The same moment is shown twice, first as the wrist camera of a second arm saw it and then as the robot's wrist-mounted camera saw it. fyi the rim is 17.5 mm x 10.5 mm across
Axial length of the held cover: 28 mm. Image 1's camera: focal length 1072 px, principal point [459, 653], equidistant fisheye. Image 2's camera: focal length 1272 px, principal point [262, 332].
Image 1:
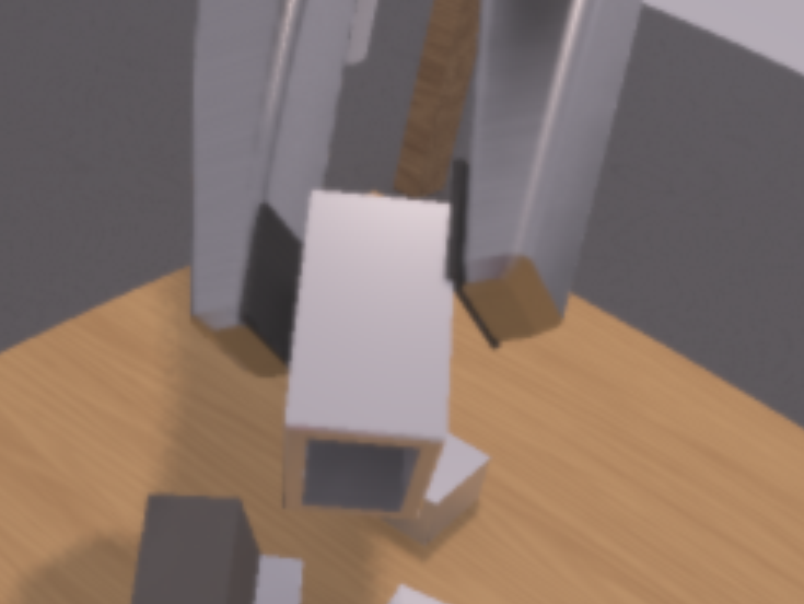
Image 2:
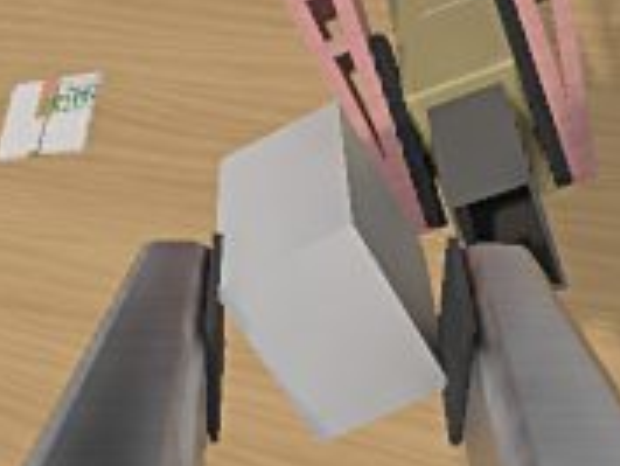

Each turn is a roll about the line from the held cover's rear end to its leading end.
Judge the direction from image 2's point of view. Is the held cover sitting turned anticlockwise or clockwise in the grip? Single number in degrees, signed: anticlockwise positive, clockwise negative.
30
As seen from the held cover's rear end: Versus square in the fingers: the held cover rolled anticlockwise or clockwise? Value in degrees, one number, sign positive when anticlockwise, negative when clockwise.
30
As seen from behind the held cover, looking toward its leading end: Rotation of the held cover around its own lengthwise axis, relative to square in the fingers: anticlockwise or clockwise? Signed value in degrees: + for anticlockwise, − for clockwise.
30
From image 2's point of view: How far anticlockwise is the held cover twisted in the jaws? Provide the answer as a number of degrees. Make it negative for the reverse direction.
30
